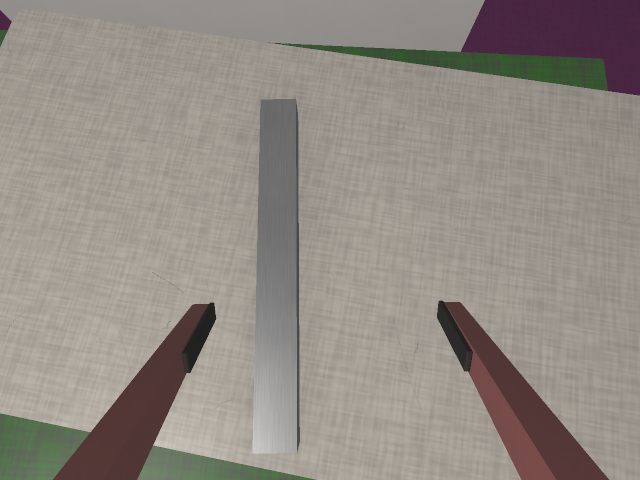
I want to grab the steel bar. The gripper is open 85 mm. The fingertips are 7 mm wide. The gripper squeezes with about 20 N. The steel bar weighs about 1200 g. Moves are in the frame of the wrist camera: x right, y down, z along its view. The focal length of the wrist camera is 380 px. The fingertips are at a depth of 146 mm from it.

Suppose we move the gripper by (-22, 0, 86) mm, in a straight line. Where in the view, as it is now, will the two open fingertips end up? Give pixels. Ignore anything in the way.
(218, 284) and (357, 283)

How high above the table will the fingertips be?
43 mm

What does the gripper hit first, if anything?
Nothing

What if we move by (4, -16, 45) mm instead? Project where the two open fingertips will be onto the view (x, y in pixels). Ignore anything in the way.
(248, 262) and (417, 260)

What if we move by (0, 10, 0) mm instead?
(215, 335) and (437, 334)

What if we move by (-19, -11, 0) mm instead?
(165, 282) and (386, 280)

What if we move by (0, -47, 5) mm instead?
(218, 191) and (433, 188)

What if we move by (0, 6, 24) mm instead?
(230, 313) and (420, 311)

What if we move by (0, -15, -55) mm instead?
(152, 289) and (508, 286)

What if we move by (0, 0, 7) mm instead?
(220, 307) and (431, 305)
